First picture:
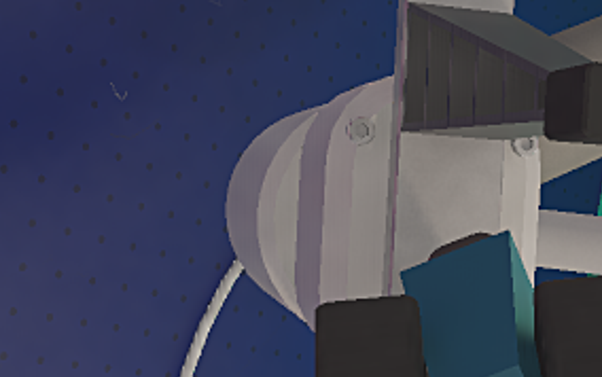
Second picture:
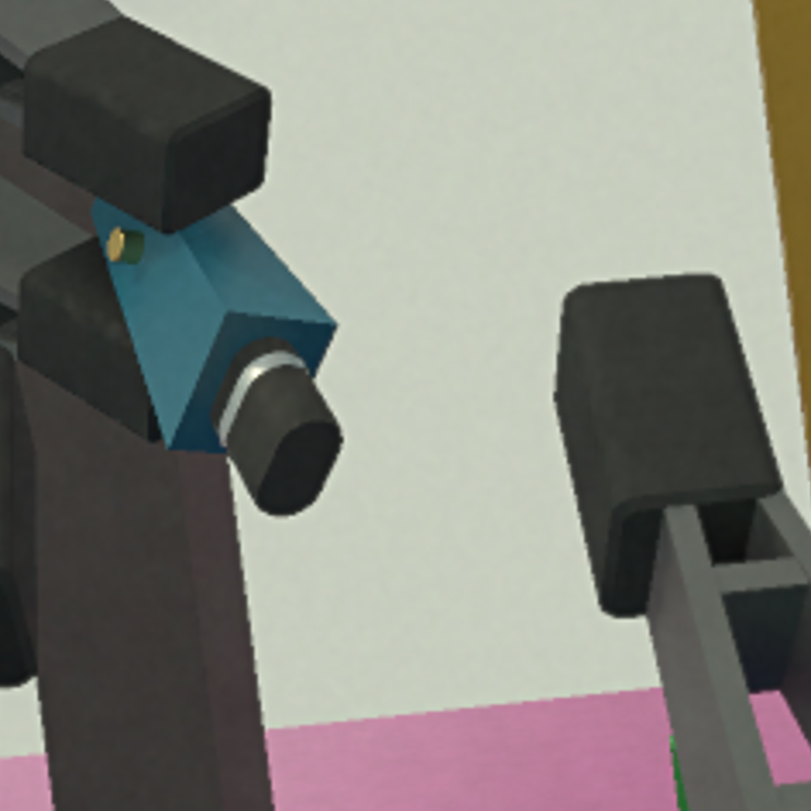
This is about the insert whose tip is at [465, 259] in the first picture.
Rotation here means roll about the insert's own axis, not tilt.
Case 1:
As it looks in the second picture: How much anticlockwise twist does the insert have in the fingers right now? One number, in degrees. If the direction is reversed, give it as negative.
-17

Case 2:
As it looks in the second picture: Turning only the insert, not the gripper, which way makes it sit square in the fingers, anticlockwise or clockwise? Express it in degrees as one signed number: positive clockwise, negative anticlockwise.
-17

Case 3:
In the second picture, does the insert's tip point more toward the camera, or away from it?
Toward
